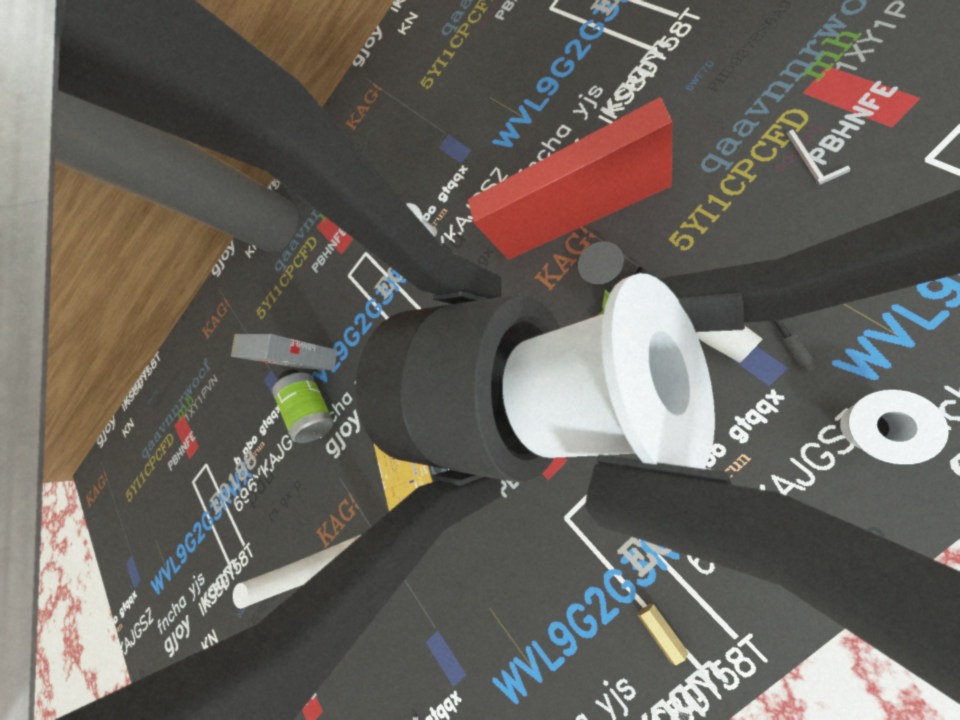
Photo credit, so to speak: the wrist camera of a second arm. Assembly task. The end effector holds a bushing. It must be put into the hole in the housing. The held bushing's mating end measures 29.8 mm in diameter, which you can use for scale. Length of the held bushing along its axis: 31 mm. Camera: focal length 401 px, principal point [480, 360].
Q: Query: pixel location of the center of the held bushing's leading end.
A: [545, 396]
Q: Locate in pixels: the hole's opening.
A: [532, 387]
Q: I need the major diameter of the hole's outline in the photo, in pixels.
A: 134
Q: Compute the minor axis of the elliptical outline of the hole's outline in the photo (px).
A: 67
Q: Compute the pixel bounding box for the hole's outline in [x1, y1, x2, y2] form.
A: [494, 321, 561, 454]
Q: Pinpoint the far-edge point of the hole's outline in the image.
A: [561, 388]
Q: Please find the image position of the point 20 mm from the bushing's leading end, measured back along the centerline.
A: [617, 382]
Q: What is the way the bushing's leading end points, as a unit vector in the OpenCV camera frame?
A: [-0.65, 0.21, 0.73]
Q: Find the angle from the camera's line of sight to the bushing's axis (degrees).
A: 51
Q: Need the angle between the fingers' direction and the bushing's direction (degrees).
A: 16
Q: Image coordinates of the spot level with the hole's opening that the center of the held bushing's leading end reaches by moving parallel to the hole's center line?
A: [529, 395]
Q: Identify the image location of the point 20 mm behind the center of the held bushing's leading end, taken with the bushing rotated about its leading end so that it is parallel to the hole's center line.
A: [627, 399]
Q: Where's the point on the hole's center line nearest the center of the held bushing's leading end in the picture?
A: [548, 387]
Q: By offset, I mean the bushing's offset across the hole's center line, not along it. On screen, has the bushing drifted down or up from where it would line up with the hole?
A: Down
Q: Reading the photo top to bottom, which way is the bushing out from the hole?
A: Toward the bottom
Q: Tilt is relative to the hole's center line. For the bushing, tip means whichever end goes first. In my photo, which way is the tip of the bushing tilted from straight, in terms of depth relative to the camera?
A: Away from the camera
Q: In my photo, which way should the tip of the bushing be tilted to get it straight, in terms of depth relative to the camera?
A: Toward the camera
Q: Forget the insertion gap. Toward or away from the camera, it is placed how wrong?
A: Too much toward the camera
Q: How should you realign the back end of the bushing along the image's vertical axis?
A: Tilt it down
